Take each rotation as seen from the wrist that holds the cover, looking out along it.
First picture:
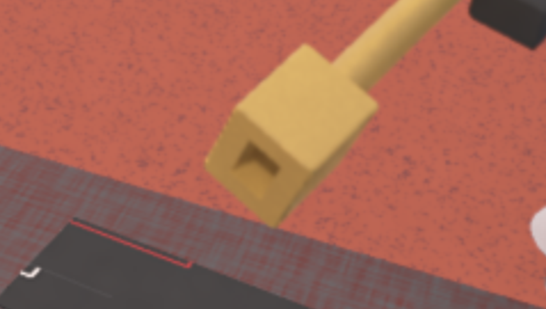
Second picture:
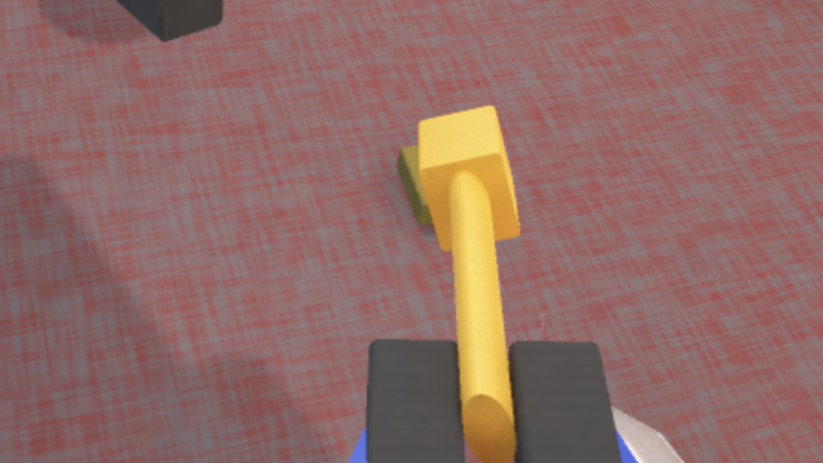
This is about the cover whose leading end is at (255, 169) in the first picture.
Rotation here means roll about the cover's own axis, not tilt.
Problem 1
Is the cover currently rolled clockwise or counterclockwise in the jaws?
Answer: counterclockwise
